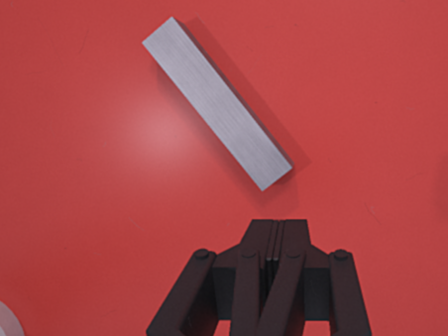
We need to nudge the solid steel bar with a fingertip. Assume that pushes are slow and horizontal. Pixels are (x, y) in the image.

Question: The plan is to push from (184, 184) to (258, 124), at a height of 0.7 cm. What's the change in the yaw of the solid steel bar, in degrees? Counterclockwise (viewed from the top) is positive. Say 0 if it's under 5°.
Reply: 35

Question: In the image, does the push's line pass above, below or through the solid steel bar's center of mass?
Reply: Below it

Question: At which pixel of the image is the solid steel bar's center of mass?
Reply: (222, 106)

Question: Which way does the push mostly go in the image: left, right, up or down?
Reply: right
